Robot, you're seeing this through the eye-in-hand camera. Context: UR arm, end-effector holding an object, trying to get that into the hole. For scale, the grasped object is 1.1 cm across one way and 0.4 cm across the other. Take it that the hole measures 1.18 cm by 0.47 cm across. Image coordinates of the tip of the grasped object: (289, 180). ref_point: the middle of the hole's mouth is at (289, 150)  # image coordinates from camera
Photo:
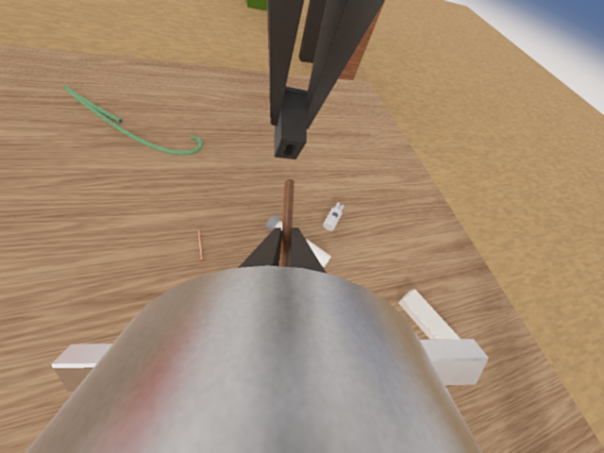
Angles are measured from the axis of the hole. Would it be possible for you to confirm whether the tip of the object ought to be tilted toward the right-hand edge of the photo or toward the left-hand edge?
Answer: It ought to be tilted toward the left-hand edge.
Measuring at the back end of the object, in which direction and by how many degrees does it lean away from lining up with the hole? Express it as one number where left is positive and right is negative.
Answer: +2°
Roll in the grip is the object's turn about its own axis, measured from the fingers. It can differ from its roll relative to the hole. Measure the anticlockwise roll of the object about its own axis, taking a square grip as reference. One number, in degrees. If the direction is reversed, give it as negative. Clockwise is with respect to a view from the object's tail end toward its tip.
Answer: -11
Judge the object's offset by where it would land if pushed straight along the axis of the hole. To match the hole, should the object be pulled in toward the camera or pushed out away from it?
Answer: Pulled in
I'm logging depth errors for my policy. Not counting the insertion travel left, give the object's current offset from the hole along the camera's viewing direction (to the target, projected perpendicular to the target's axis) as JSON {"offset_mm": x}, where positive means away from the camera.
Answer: {"offset_mm": 5.2}
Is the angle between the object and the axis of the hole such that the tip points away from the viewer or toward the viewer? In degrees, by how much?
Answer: Toward, 12 degrees
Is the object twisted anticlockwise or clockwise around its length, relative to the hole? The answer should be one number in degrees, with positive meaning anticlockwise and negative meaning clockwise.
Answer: 3
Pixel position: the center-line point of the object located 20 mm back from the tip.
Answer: (287, 220)
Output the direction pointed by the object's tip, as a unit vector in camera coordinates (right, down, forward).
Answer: [0.05, -1.00, -0.05]
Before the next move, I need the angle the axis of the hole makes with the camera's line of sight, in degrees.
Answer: 63 degrees
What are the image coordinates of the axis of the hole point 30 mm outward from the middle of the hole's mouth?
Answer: (289, 210)
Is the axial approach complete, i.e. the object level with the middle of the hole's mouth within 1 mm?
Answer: No
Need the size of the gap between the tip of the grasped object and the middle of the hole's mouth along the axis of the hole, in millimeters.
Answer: 13.3 mm
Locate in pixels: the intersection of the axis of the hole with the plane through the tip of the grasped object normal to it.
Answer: (289, 176)
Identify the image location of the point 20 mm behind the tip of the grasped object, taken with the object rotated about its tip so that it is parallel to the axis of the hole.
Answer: (288, 219)
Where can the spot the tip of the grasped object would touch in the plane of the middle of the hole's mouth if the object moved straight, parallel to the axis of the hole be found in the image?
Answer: (289, 155)
